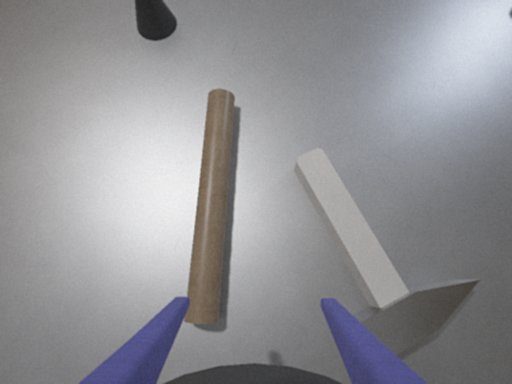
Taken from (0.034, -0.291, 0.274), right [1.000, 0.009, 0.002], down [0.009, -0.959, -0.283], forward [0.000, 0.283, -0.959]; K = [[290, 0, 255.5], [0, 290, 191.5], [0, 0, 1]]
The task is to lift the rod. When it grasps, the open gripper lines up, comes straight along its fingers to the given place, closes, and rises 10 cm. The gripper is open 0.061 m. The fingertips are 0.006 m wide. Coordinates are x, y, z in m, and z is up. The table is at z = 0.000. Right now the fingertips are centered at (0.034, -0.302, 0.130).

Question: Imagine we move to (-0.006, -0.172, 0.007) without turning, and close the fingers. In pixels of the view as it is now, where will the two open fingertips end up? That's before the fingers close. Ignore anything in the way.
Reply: (185, 152) and (246, 153)

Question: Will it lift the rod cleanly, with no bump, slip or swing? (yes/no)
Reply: yes

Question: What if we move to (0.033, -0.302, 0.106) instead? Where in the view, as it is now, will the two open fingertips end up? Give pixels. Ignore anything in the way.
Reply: (197, 298) and (309, 299)

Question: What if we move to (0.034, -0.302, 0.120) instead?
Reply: (194, 300) and (316, 301)

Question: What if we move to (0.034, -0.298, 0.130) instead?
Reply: (190, 292) and (319, 293)
